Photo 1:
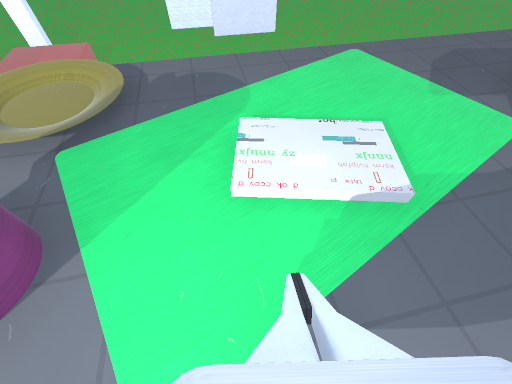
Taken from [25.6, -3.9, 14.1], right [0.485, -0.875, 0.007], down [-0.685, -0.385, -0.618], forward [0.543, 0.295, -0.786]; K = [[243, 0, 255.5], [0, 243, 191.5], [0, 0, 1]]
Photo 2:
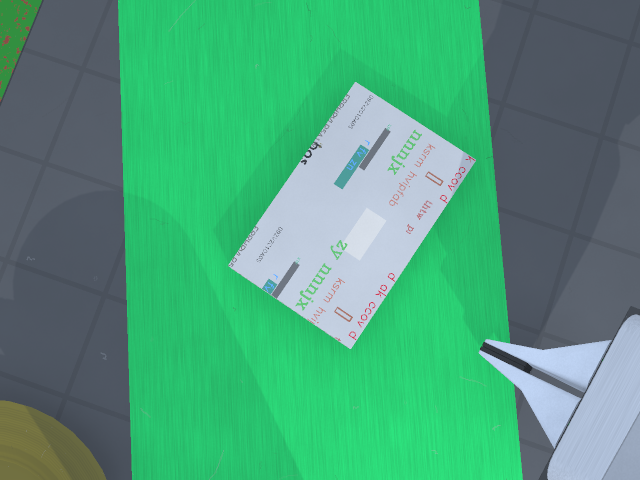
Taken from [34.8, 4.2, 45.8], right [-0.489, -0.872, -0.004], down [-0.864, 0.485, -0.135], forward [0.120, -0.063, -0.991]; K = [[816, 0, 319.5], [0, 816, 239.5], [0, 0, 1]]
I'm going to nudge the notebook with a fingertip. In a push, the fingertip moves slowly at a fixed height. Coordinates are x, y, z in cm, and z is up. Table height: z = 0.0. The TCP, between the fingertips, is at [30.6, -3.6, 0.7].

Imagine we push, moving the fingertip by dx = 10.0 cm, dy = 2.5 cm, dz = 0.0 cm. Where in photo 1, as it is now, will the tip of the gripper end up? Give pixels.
[315, 154]

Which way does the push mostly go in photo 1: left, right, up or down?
up

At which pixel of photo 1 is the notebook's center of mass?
[314, 155]

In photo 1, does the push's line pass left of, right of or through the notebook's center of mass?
Through it

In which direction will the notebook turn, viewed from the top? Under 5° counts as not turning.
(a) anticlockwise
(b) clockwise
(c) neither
c
